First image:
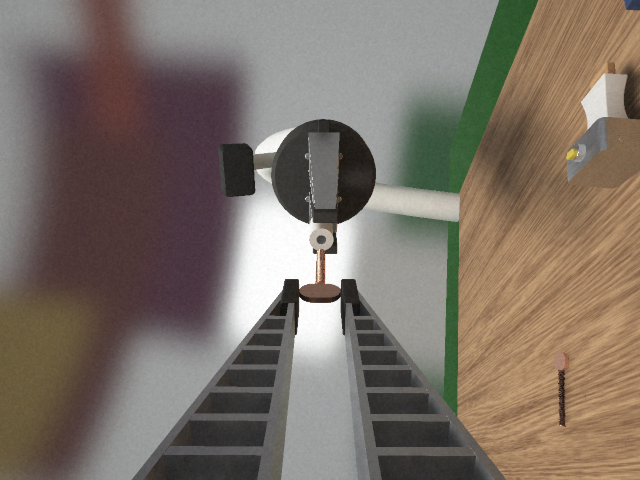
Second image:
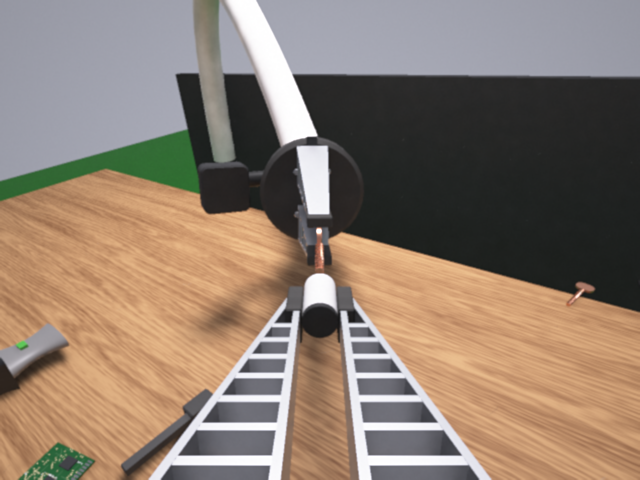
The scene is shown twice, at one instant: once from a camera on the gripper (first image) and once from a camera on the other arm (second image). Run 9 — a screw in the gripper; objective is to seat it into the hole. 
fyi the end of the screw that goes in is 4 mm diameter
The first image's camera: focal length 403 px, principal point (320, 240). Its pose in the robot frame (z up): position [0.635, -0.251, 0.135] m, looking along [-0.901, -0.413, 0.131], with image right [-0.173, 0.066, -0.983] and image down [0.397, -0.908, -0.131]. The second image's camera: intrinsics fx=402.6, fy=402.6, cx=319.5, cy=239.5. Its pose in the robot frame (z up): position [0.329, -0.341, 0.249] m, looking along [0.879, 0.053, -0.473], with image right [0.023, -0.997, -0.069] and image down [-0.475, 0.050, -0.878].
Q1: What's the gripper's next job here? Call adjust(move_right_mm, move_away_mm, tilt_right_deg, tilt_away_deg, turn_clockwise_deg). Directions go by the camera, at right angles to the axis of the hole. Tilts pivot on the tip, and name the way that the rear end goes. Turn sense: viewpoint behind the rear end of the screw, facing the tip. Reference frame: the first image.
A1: adjust(0.2, 0.2, 1, 0, 0)
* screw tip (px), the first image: (320, 252)
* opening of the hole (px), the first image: (321, 239)
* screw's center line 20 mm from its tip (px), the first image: (320, 272)
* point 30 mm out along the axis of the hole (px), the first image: (321, 266)
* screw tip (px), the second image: (319, 271)
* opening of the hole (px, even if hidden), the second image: (320, 288)
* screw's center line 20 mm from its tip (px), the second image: (319, 254)
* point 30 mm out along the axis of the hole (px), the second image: (320, 259)
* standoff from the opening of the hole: 16 mm
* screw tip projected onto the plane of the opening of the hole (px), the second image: (319, 287)
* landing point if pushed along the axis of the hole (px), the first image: (320, 239)
